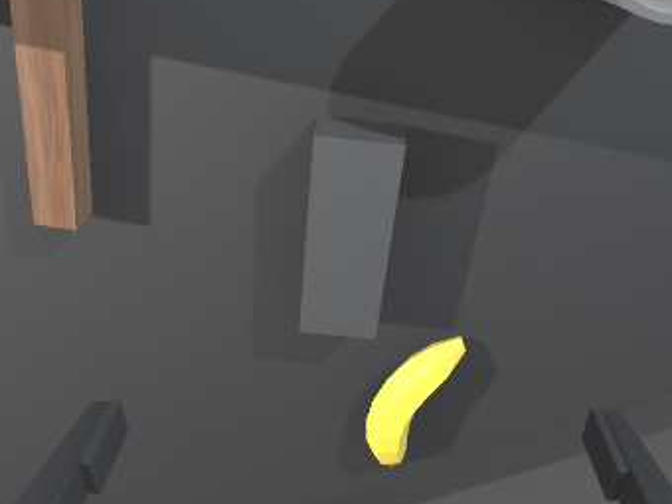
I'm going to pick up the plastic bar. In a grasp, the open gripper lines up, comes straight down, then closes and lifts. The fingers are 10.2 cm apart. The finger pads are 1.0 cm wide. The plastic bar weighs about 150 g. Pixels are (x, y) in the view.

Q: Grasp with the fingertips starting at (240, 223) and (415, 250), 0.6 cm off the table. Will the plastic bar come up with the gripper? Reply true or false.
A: true
